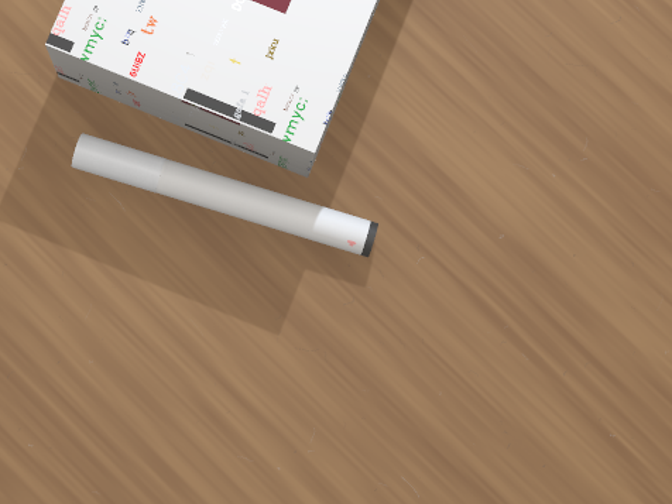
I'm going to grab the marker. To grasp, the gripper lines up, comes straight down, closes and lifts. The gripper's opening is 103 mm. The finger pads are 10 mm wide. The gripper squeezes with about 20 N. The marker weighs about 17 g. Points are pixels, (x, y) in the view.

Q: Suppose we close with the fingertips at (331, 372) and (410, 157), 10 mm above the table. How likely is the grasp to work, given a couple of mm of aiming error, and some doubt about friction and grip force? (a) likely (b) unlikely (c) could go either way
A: c
